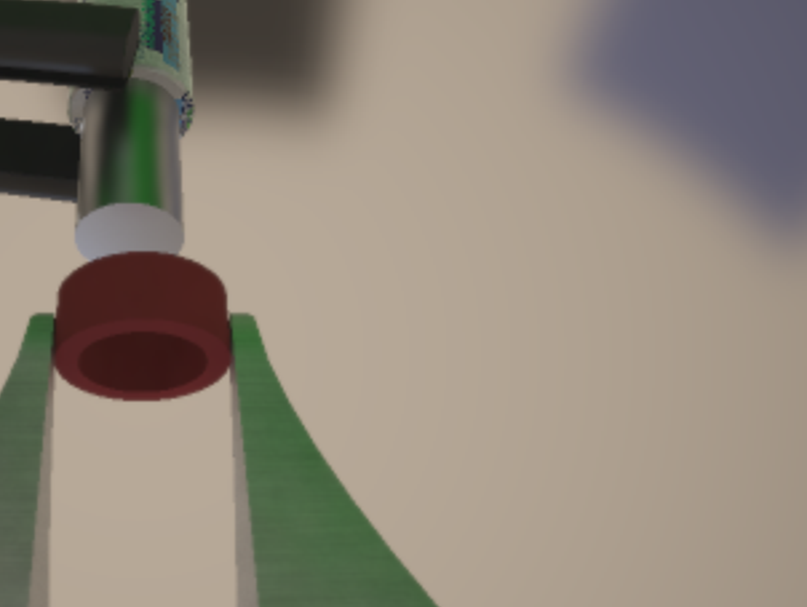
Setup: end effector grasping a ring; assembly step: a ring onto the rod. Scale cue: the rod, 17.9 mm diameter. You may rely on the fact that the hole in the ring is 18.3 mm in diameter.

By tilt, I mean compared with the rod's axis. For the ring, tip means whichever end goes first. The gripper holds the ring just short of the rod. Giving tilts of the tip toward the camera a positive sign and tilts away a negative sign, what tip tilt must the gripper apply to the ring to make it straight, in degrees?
-3°
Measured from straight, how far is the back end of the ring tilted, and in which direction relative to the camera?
3°, away from the camera
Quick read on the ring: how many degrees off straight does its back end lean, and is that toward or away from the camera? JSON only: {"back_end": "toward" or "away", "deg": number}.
{"back_end": "away", "deg": 3}
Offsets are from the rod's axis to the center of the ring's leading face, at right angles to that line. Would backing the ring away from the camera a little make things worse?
No
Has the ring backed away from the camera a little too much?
No
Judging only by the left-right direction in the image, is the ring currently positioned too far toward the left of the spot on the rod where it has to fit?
No
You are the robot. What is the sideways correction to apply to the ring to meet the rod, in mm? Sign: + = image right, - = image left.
-2.0 mm
